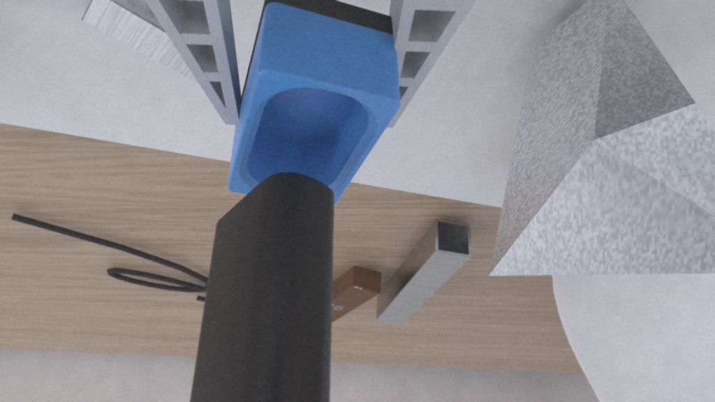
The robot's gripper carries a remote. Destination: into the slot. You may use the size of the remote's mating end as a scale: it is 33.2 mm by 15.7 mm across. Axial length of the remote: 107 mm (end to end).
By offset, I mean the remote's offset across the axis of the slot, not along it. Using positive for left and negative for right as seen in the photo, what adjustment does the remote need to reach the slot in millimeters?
-5.9 mm
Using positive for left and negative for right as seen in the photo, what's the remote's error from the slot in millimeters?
+5.9 mm
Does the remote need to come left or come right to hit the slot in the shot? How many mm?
Right, 5.9 mm
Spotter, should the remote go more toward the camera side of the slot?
Yes
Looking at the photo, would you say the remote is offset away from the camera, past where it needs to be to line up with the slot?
Yes
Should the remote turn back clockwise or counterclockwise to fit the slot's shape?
counterclockwise
